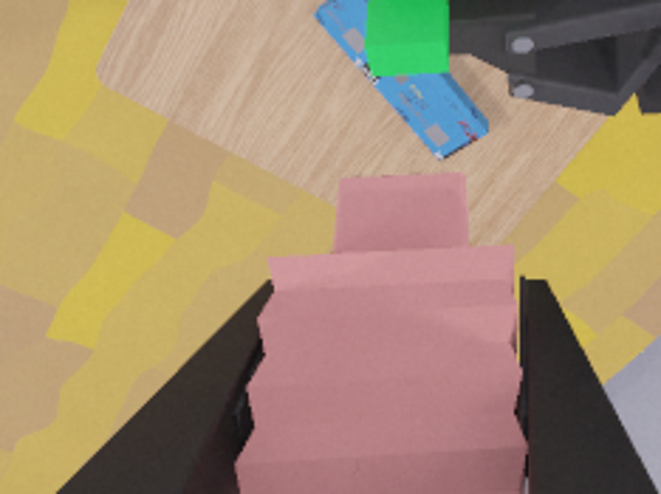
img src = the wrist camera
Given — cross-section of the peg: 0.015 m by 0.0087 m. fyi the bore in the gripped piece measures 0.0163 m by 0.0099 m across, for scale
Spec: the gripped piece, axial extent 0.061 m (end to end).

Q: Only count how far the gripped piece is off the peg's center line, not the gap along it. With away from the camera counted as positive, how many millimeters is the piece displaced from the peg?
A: 5 mm
